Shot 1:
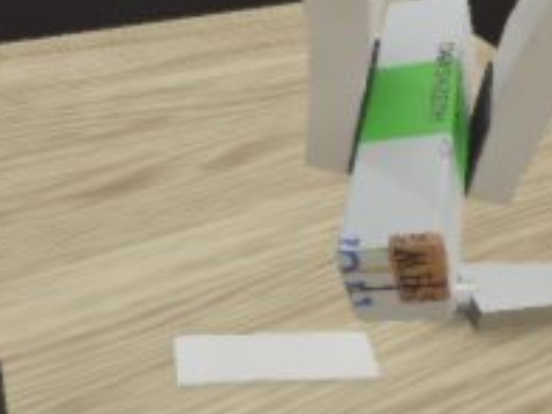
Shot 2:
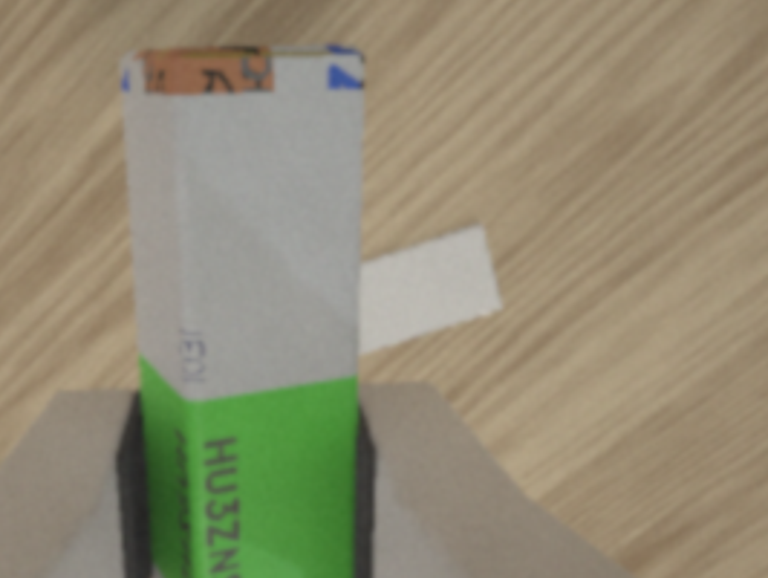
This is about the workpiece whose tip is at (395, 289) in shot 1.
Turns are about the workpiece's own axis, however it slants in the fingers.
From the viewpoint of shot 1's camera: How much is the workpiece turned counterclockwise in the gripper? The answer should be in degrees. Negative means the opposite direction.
22
